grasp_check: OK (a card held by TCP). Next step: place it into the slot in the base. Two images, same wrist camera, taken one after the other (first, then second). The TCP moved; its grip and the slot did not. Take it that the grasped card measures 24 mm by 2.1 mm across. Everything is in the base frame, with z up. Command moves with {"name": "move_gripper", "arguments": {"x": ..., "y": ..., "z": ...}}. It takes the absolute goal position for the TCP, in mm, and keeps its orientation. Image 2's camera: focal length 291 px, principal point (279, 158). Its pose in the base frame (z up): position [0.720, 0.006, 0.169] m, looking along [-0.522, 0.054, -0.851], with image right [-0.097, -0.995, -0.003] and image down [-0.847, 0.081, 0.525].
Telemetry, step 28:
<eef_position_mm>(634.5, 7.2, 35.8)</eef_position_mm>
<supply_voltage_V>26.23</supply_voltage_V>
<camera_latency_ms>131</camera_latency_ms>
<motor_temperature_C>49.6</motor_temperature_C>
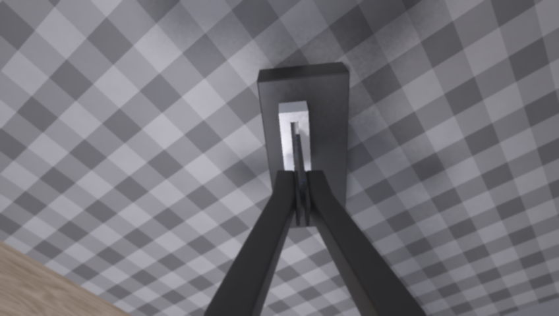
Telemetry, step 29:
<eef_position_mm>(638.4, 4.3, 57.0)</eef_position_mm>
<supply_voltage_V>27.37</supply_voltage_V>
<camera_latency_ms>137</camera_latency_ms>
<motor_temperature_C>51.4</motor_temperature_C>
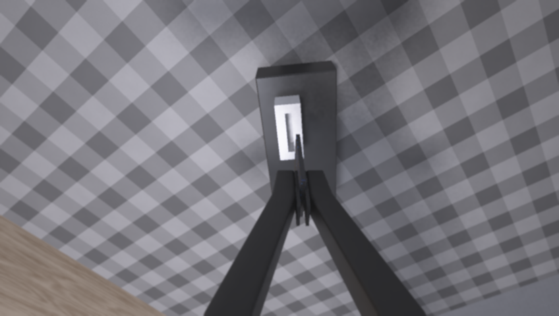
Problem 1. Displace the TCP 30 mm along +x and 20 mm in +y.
{"name": "move_gripper", "arguments": {"x": 668.4, "y": 24.3, "z": 57.0}}
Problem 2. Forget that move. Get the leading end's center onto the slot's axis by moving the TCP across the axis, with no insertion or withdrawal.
{"name": "move_gripper", "arguments": {"x": 636.4, "y": 7.4, "z": 57.0}}
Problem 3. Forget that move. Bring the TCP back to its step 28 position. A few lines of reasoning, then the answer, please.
Now at (638.4, 4.3, 57.0)
Move by (-3.9, 2.9, -21.2)
x: 638.4 - 3.9 = 634.5
y: 4.3 + 2.9 = 7.2
z: 57.0 - 21.2 = 35.8
=> {"name": "move_gripper", "arguments": {"x": 634.5, "y": 7.2, "z": 35.8}}
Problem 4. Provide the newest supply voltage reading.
27.37 V
